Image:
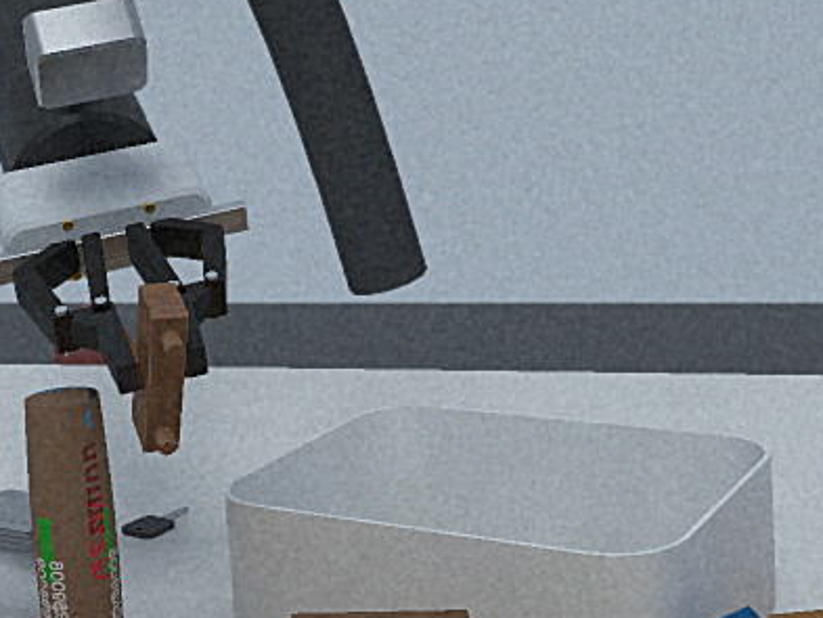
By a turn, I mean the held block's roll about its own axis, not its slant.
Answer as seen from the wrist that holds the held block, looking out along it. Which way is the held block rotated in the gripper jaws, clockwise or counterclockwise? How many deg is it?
Counterclockwise, 10°
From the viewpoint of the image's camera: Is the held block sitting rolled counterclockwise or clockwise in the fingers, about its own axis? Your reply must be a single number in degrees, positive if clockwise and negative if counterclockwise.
10
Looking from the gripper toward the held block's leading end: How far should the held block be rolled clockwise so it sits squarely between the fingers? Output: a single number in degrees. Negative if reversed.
10
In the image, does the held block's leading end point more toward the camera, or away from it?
Toward
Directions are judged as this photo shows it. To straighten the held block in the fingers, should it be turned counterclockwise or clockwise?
Counterclockwise
